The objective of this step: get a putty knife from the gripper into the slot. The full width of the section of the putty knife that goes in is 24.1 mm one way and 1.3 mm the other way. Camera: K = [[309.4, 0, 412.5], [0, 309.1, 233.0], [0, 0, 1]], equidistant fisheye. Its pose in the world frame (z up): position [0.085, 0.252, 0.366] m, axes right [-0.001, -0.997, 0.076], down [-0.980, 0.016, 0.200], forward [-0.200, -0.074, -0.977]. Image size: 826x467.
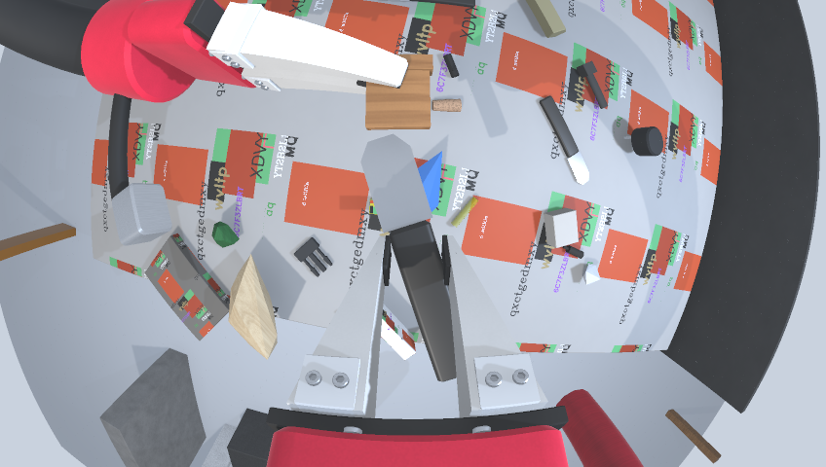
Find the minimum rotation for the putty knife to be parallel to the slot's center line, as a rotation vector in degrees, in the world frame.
[-2, -1, -17]

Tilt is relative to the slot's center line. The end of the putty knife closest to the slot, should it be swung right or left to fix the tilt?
It should be swung right.

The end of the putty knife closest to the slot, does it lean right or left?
It leans left.

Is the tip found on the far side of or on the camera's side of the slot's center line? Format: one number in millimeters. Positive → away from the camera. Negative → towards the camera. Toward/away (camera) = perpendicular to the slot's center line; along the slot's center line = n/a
+10.8

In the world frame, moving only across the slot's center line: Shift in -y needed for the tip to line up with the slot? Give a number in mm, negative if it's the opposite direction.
+8.0

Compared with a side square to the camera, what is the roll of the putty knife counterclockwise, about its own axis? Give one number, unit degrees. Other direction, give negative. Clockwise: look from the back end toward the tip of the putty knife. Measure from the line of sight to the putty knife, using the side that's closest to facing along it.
+1

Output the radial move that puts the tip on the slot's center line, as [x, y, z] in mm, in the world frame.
[1.1, -8.0, 10.8]
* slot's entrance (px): [398, 128]
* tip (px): [380, 137]
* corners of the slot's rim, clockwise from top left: [368, 128], [427, 127], [427, 128], [369, 129]
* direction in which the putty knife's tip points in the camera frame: [-0.30, -0.95, -0.11]
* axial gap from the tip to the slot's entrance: 2.0 mm
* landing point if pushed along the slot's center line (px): [380, 133]
